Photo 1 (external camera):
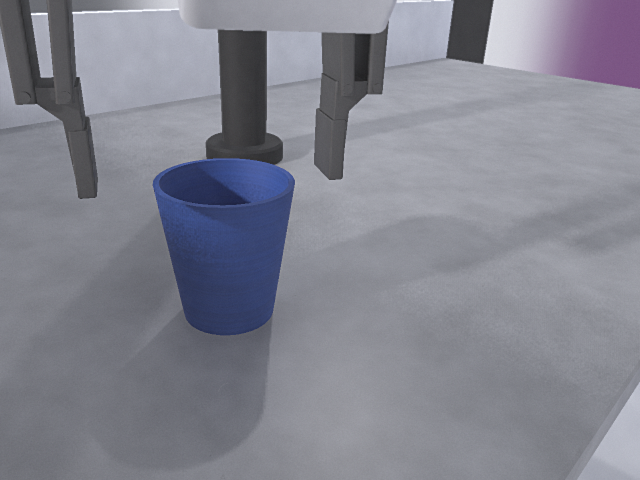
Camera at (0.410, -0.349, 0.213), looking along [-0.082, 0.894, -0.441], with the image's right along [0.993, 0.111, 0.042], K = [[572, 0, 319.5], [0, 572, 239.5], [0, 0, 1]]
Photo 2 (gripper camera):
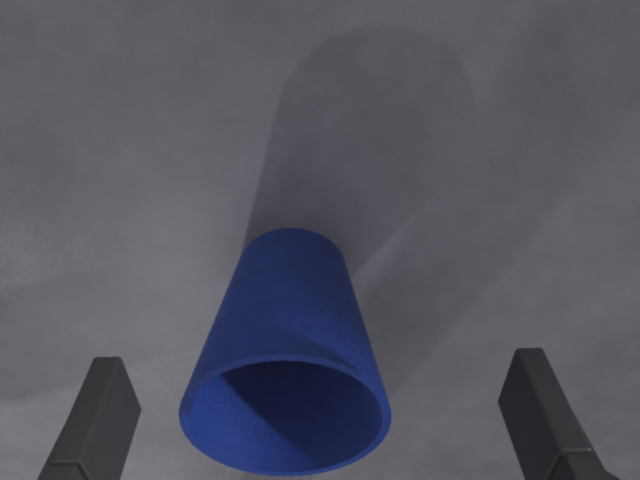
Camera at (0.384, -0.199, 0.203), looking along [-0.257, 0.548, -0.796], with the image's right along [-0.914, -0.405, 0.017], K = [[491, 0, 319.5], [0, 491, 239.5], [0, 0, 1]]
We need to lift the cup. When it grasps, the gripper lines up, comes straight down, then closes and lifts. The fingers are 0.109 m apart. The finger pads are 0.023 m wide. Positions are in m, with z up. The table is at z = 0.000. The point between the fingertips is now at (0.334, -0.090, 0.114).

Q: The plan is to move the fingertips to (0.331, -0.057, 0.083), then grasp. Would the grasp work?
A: Yes

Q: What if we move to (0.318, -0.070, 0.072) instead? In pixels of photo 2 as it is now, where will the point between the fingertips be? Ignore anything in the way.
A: (333, 329)

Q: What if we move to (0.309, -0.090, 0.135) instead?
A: (404, 467)

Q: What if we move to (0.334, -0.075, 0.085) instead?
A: (301, 337)

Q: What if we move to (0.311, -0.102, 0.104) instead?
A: (404, 348)
